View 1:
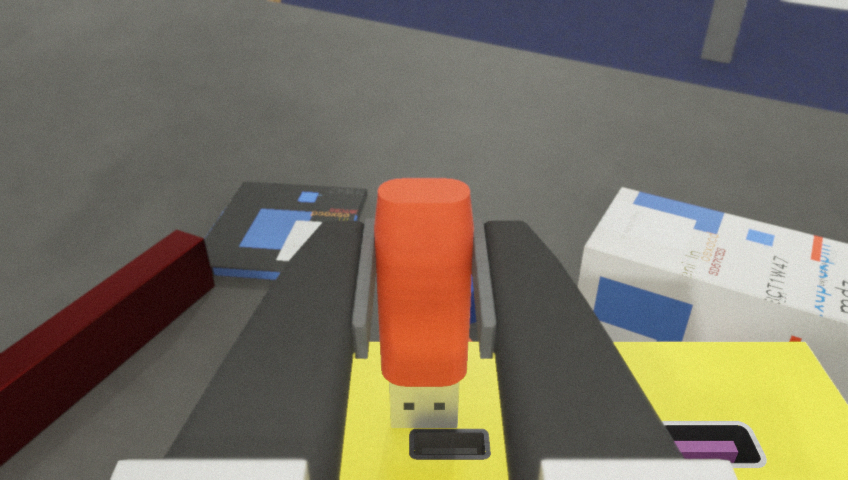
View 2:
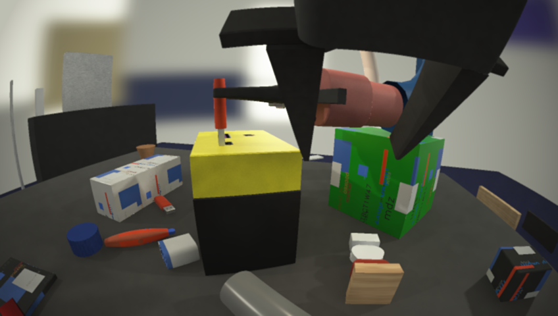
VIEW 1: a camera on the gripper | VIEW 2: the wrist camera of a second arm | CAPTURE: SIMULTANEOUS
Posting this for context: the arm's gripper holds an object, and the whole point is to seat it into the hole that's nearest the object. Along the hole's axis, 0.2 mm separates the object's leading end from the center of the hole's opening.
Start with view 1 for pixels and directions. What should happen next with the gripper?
Tilt the object's rear end 2° nearer to the camera, pivoting on its bottom. Shift the object 4.6 mm to the right and 5.1 mm nearer to the camera. Then push it straight in.
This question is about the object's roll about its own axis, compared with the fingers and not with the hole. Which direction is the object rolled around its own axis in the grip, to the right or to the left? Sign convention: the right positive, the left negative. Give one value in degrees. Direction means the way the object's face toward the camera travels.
0
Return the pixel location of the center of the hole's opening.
(449, 443)
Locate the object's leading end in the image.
(424, 419)
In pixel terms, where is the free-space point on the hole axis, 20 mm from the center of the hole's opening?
(452, 361)
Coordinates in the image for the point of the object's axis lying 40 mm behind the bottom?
(423, 231)
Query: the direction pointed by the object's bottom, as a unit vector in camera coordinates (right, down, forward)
[0.00, 0.84, 0.54]
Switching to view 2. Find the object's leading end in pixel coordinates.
(221, 144)
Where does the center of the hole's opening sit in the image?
(228, 143)
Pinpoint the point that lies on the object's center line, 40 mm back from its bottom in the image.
(219, 88)
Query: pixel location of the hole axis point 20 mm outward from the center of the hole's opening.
(228, 116)
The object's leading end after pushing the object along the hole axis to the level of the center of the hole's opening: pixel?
(221, 144)
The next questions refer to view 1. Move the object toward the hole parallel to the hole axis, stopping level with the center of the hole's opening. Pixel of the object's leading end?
(424, 420)
